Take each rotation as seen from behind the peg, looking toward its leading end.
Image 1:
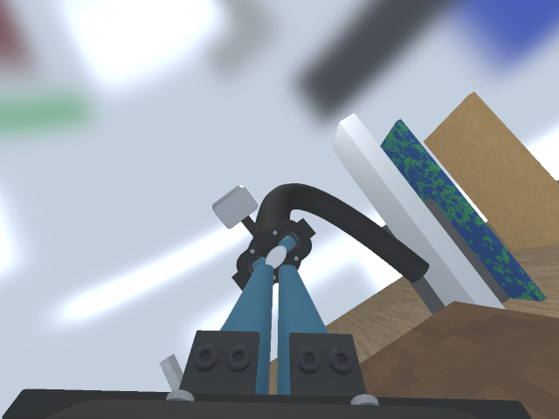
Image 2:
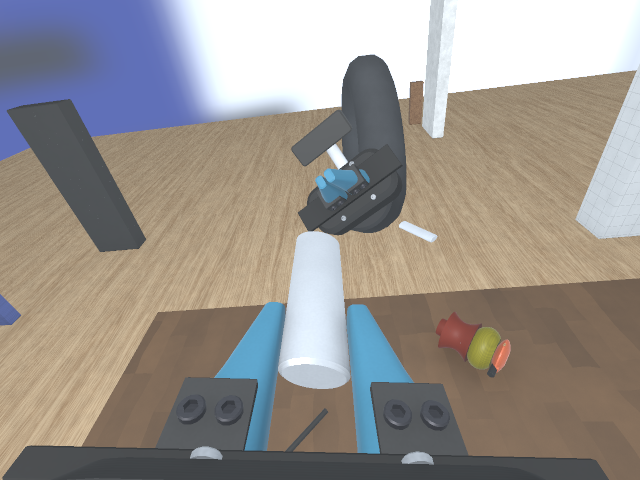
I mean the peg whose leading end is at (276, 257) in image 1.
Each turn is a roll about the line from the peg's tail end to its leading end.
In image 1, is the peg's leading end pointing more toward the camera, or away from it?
toward

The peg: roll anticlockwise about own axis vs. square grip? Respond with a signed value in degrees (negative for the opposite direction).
-11
